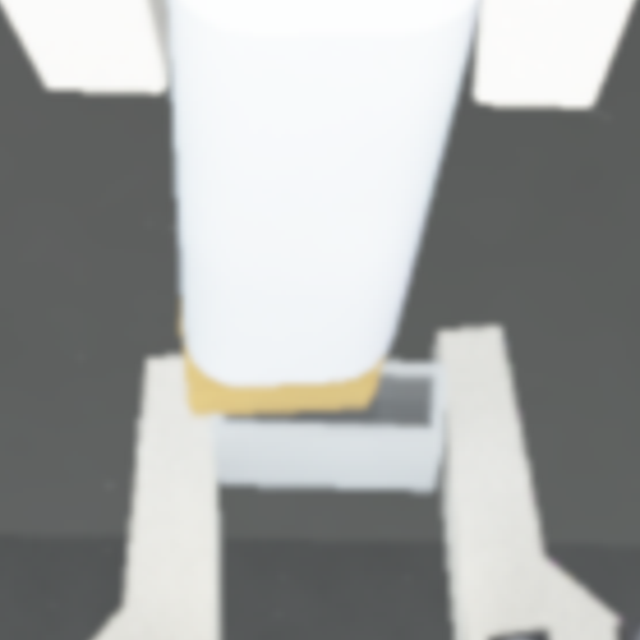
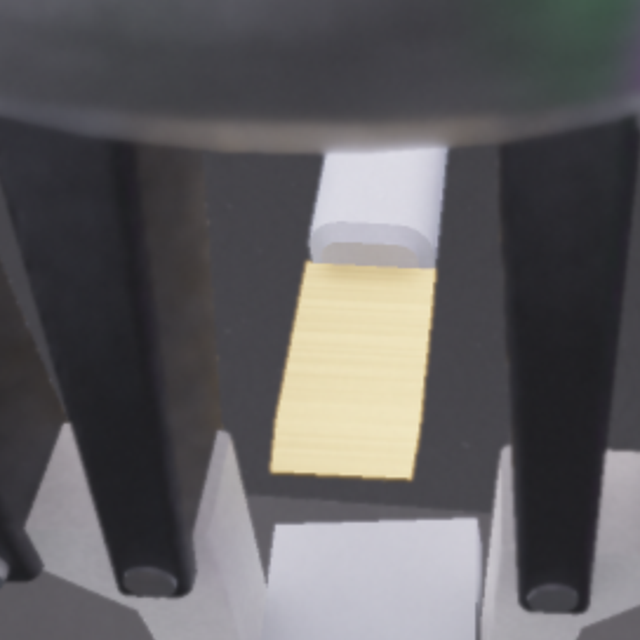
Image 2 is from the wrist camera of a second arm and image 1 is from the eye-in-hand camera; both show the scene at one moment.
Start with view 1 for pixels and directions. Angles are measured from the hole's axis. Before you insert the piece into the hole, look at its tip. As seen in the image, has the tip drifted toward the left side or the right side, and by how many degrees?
The left side, 2.4 degrees
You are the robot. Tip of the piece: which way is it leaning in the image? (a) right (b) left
b
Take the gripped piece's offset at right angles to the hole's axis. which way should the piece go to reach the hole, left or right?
right
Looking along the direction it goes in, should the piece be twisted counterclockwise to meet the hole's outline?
No.
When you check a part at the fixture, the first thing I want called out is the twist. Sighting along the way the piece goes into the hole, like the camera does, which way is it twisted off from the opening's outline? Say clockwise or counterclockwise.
counterclockwise
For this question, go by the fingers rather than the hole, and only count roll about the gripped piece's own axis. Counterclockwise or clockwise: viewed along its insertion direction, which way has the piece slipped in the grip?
It has slipped counterclockwise in the grip.
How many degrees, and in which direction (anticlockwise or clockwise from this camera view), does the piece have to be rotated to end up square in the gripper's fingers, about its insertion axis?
5.3°, clockwise
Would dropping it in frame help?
No
